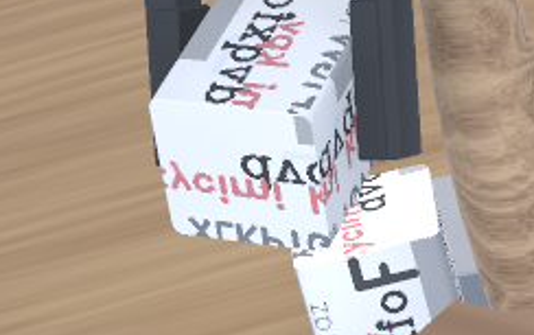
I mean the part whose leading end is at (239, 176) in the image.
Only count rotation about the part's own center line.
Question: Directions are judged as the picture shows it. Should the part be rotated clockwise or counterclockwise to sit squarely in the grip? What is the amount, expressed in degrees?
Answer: counterclockwise, 9 degrees
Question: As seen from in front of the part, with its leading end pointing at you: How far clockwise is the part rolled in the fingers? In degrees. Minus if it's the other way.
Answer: 9
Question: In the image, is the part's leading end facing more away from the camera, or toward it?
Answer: toward
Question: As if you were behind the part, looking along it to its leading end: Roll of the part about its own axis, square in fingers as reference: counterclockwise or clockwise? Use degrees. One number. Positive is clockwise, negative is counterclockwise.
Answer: -9
